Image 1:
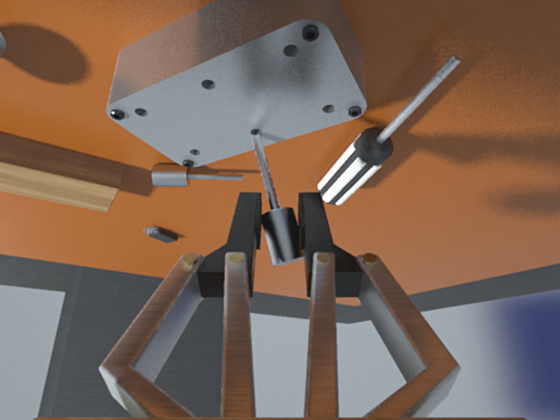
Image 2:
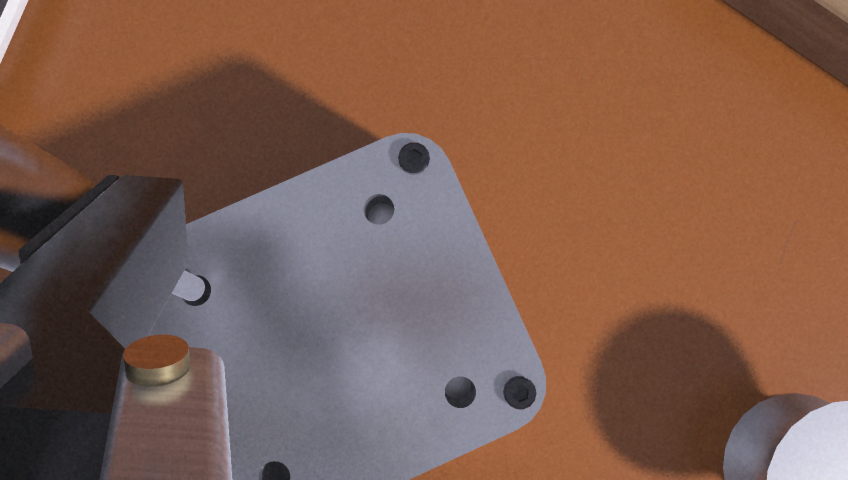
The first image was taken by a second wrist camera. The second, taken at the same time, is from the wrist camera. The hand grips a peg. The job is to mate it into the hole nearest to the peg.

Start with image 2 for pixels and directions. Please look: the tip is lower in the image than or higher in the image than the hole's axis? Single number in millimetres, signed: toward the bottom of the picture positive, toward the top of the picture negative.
0
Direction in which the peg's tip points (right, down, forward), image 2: [0.23, 0.31, 0.92]
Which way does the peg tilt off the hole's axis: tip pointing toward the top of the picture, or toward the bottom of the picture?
Down
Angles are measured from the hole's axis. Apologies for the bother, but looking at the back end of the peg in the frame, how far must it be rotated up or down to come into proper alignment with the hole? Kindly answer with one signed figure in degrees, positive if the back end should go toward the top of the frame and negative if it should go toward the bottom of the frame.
-13°
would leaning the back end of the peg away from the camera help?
no
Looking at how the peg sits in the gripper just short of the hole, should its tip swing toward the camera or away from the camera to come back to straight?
Its tip should swing 15° away from the camera.
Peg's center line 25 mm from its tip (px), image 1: [270, 189]
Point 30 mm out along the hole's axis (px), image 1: [254, 193]
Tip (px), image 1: [255, 136]
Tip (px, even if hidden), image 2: [194, 289]
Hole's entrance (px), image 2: [195, 290]
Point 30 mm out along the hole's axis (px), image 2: [127, 287]
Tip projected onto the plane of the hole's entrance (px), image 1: [255, 132]
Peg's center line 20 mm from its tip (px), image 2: [121, 255]
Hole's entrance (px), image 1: [256, 132]
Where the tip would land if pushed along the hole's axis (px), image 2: [197, 289]
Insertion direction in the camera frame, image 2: [-0.02, 0.09, 1.00]
